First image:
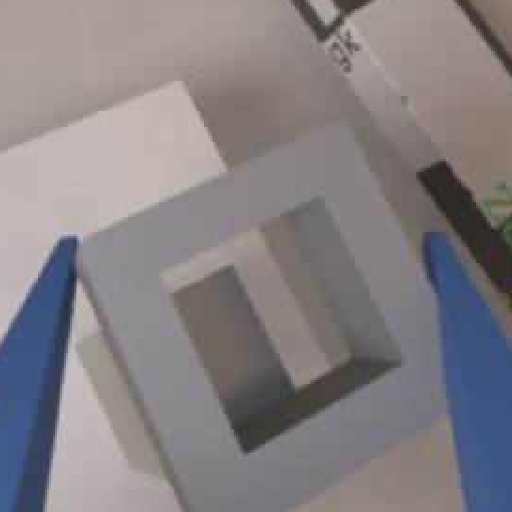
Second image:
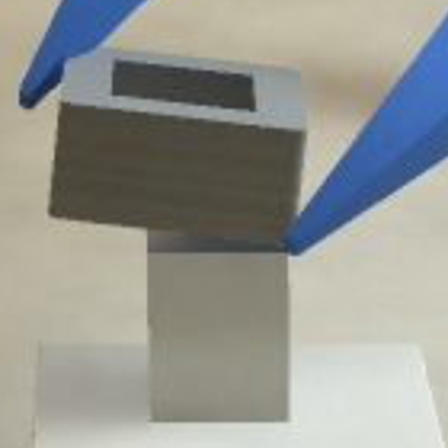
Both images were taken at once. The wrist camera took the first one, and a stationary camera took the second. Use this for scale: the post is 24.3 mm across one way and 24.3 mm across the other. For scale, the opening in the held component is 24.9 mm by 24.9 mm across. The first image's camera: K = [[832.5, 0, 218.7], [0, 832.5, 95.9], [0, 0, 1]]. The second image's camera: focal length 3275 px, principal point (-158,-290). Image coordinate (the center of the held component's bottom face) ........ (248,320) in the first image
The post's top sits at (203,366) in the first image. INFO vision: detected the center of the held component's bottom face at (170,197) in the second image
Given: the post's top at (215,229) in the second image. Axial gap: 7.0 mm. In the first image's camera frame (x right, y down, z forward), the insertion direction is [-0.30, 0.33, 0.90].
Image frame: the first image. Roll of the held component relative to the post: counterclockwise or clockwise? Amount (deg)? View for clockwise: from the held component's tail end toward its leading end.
Clockwise, 1°
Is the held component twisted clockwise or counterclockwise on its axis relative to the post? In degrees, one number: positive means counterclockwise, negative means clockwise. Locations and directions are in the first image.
-1
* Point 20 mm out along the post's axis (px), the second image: (213,120)
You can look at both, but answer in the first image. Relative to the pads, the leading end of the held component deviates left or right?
Left
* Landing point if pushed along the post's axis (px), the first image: (234,324)
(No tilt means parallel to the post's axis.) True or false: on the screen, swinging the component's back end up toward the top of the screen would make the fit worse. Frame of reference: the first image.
False
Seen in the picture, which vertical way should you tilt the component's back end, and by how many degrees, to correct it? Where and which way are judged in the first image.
Up, 3°
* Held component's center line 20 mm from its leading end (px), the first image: (283,318)
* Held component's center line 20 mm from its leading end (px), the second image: (183,87)
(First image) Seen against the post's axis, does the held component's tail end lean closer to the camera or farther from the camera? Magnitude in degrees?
Closer, 6°
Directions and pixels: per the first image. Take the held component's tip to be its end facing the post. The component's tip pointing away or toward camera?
away
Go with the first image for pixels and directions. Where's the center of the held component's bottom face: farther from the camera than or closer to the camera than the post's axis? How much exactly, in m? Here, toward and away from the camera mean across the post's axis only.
Farther, 0.0066 m
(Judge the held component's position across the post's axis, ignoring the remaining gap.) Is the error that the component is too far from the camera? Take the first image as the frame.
Yes
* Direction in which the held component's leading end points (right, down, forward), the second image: [-0.09, 0.98, 0.15]
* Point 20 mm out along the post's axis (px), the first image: (243,360)
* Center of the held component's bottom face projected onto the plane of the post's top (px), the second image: (171,235)
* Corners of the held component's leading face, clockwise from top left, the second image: (56,150), (286,178), (294,248), (47,218)
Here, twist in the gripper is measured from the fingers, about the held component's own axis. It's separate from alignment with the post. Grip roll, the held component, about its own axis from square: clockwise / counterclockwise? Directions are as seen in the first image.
Counterclockwise
